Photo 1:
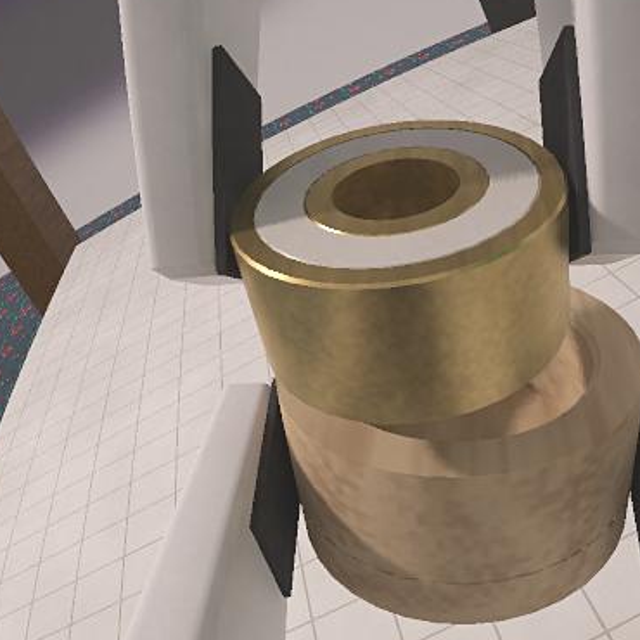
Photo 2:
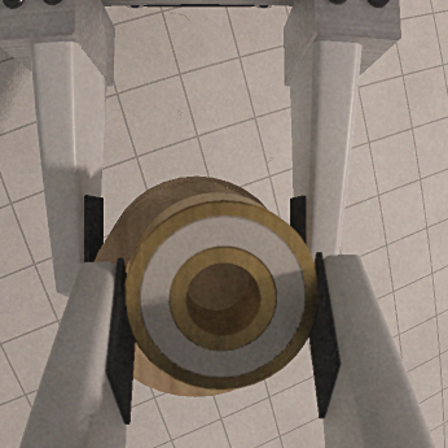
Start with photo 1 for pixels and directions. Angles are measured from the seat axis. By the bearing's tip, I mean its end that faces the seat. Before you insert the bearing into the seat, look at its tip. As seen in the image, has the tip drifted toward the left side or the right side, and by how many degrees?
The right side, 4 degrees
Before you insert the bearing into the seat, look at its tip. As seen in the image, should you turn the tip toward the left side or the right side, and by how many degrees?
The left side, 4 degrees
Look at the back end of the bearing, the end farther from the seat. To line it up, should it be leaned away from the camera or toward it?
Away
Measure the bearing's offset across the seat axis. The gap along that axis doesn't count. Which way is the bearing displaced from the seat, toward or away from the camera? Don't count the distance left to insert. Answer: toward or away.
toward
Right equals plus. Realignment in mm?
5 mm
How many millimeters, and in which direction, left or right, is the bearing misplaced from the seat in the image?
5 mm, left
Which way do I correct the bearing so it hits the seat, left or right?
right
